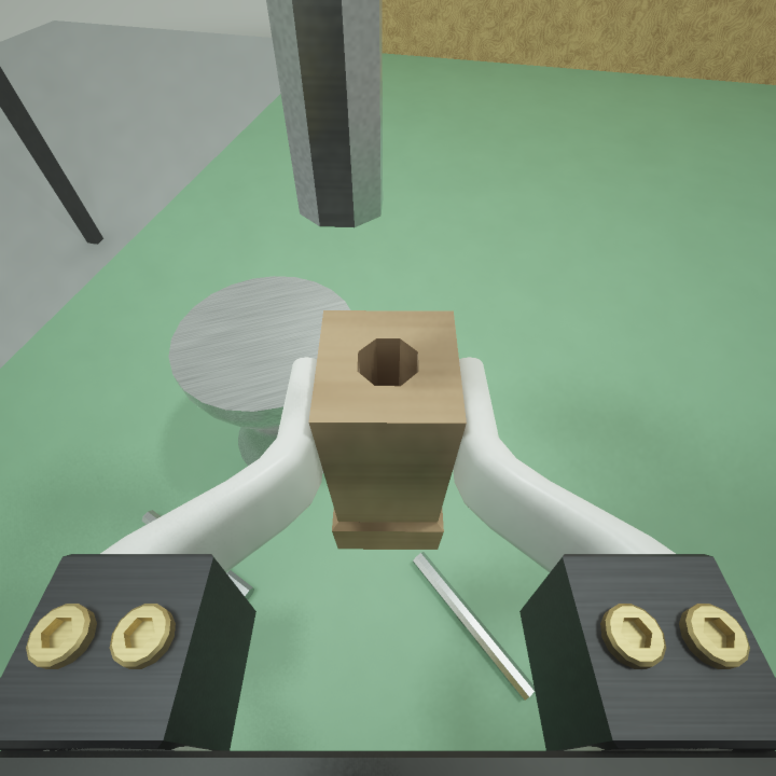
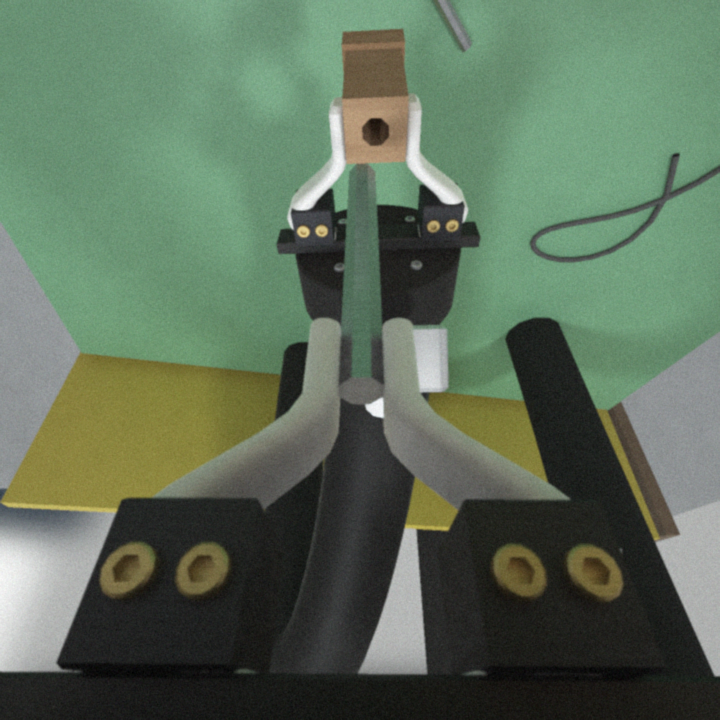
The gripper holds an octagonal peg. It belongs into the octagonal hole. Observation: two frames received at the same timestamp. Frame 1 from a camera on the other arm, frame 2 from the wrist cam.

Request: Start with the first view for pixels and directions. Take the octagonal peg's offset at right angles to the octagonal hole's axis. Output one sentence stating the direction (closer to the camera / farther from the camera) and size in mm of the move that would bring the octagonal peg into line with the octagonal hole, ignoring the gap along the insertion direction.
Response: Move it 1 mm farther from the camera.
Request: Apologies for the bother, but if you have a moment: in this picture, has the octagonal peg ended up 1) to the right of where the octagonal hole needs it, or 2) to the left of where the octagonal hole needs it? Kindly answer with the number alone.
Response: 2
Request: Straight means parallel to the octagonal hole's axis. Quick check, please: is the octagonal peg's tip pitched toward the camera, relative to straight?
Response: Yes
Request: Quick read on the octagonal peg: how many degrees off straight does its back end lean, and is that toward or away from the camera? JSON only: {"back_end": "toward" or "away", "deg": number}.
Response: {"back_end": "away", "deg": 6}
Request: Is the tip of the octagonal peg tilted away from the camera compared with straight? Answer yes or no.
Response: no
